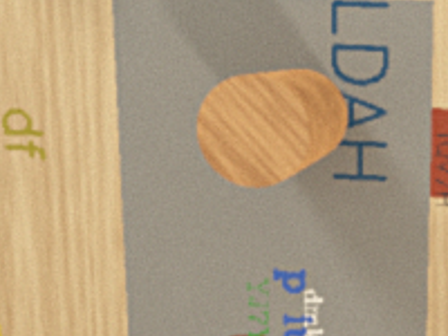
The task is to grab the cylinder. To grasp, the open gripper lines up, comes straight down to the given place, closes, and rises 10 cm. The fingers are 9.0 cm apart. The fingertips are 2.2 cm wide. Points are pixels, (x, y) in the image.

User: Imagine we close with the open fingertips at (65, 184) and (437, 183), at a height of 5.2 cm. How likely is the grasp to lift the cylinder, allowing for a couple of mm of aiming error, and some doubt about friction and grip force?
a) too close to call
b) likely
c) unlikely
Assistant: b
